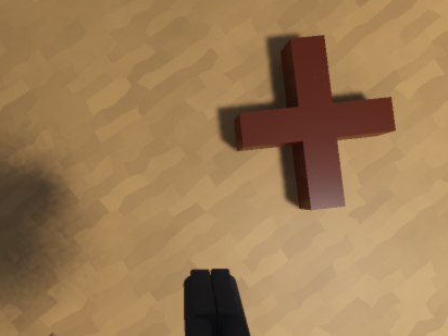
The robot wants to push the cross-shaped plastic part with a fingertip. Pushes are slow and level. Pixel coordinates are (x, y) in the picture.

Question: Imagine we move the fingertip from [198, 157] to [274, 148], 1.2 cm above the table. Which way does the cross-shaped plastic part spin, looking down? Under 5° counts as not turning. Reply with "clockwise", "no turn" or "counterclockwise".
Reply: counterclockwise
